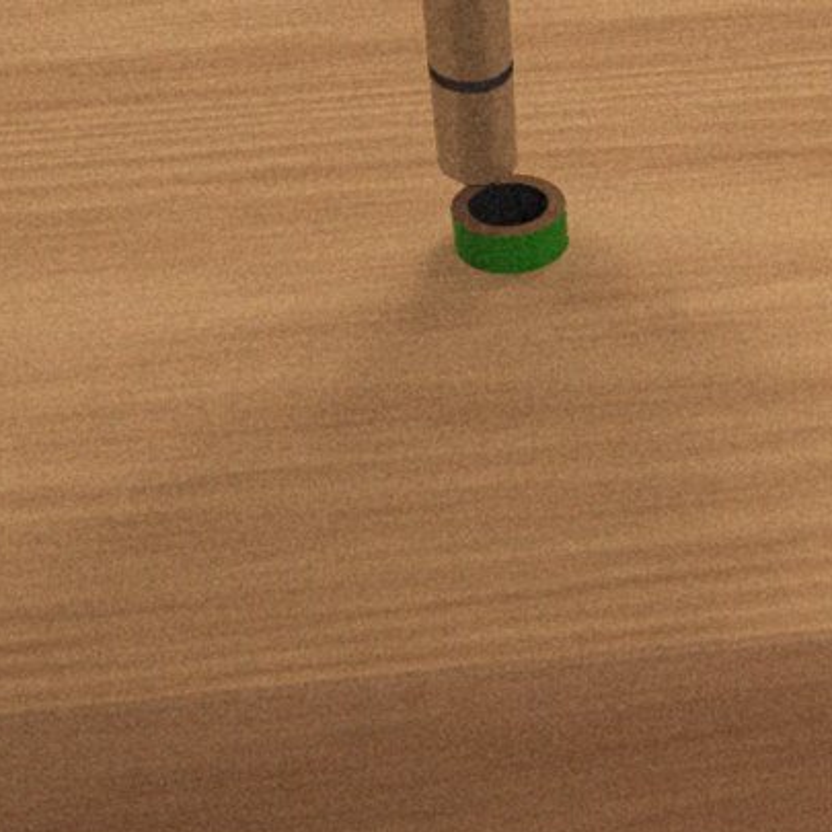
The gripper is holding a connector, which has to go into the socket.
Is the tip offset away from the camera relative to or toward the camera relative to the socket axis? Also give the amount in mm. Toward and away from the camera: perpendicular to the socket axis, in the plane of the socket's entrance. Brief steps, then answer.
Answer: Tip at (478, 169), socket at (508, 204)
Gap along the axis ≈ 2.5 mm
Pushed straight in, it lands at (481, 197)
Its miss has a component of 9.3 px away from the camera
Scale that way ≈ 6.73 px/mm
Offset = 9.3 / 6.73 = 1.4 mm
Answer: away, 1.4 mm
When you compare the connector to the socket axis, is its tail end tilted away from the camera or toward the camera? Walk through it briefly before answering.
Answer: If it were straight, the connector would be seen about 60° from end-on
It's seen about 53° from end-on
Its tail end leans 60 - 53 = 7° toward the camera, so its tip points away from the camera
Answer: toward
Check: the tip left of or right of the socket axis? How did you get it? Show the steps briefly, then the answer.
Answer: Tip at (478, 169), socket at (508, 204)
Gap along the axis ≈ 2.5 mm
Pushed straight in, it lands at (481, 197)
Its miss has a component of 25.4 px left
Scale that way ≈ 12.49 px/mm
Offset = 25.4 / 12.49 = 2.0 mm
Answer: left
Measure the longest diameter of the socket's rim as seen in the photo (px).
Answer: 82 px
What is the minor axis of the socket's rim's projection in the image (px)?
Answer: 44 px
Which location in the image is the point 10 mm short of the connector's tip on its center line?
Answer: (469, 55)
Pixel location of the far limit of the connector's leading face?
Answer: (476, 152)
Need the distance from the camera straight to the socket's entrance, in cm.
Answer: 14.9 cm
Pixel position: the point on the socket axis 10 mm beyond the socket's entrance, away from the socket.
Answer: (495, 85)
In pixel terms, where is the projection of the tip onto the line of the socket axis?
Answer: (505, 176)
